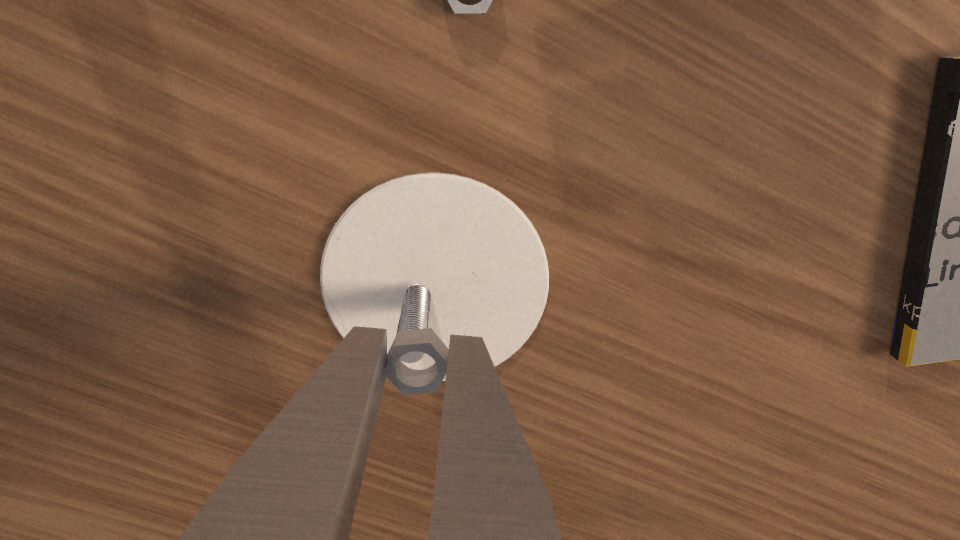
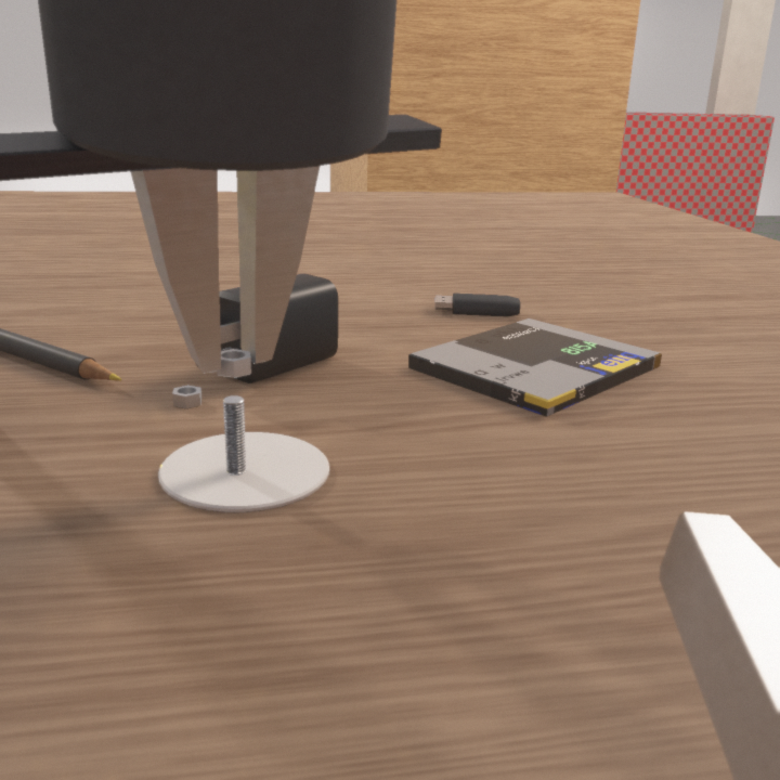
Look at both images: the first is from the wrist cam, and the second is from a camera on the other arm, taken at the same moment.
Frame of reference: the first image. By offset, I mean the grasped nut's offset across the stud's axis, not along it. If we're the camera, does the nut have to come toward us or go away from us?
away from us
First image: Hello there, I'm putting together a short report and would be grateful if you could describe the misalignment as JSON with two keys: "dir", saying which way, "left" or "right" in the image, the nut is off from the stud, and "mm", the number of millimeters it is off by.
{"dir": "right", "mm": 1.6}
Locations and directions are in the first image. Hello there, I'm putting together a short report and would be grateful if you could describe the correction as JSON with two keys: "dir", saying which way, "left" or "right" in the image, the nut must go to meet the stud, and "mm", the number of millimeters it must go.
{"dir": "left", "mm": 1.6}
